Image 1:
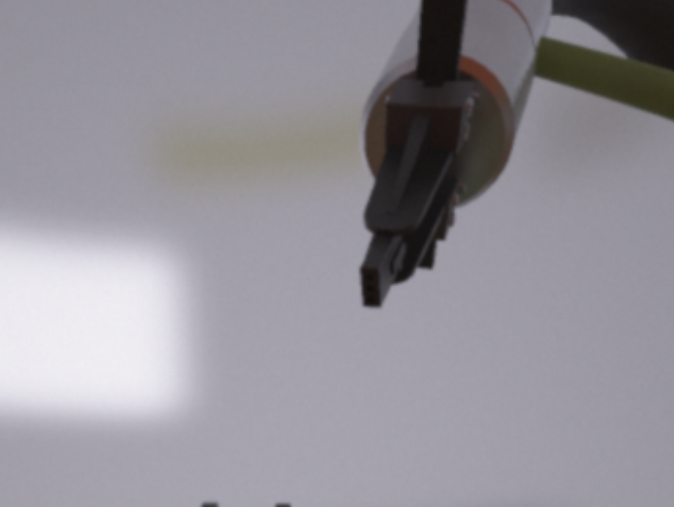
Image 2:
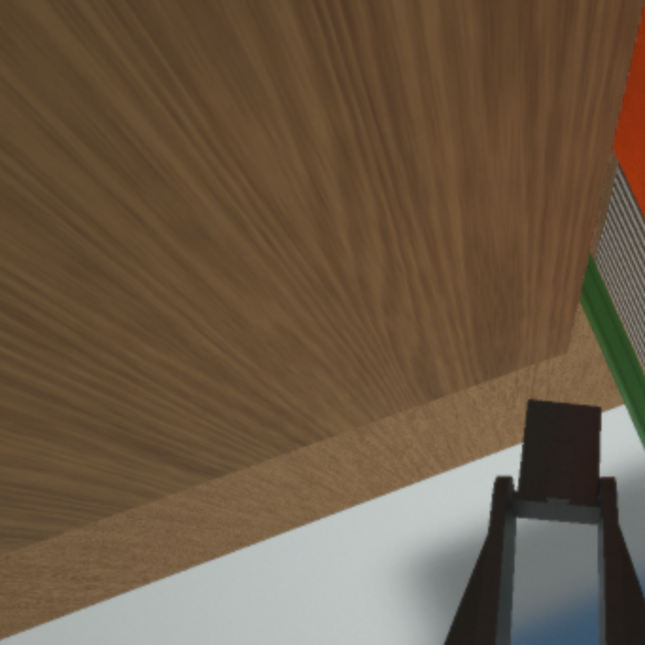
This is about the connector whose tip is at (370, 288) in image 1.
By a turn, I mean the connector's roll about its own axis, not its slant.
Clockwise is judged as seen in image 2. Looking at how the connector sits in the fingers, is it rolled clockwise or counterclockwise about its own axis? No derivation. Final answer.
clockwise
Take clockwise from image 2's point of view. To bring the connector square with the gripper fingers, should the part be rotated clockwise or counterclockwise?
counterclockwise
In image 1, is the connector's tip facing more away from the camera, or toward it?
toward
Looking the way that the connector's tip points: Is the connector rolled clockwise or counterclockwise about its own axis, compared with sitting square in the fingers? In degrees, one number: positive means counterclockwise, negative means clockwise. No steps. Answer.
-6
